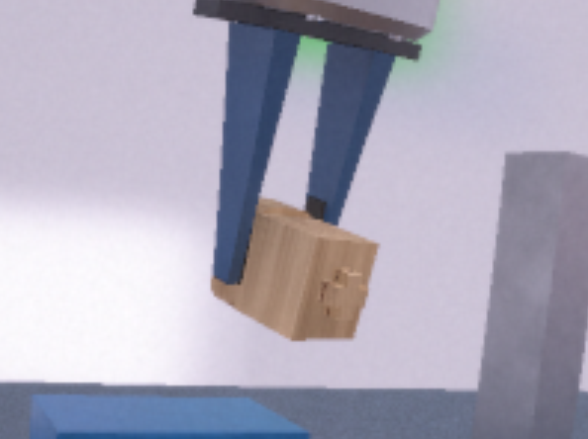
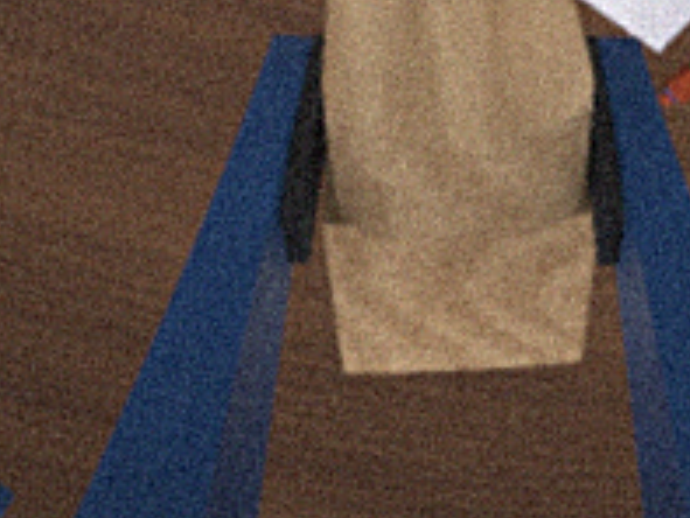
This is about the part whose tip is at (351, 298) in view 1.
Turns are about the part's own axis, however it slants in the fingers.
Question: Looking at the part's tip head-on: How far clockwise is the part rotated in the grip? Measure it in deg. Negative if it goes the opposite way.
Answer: 4
